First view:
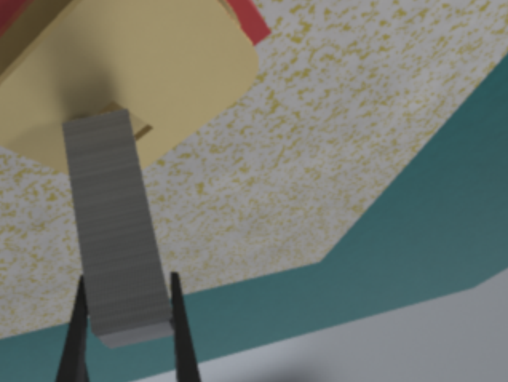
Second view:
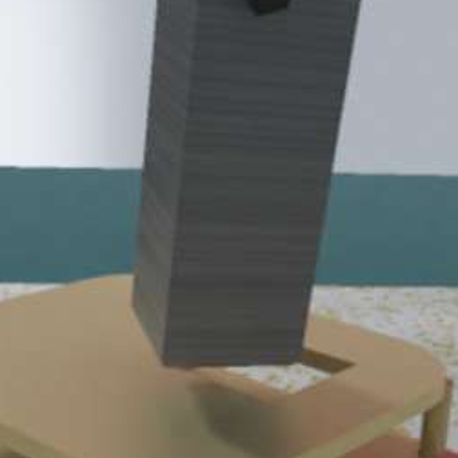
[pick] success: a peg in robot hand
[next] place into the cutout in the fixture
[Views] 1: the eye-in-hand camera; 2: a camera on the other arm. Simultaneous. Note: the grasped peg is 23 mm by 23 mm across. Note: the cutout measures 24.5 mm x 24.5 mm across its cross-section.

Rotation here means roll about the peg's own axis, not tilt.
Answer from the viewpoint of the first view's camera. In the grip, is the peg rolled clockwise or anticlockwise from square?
Anticlockwise
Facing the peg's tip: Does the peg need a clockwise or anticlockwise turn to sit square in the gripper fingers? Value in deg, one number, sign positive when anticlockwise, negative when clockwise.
6
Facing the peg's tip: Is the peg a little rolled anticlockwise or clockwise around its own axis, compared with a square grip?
Clockwise
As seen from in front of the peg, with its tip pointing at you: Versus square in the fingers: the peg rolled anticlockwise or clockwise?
Clockwise
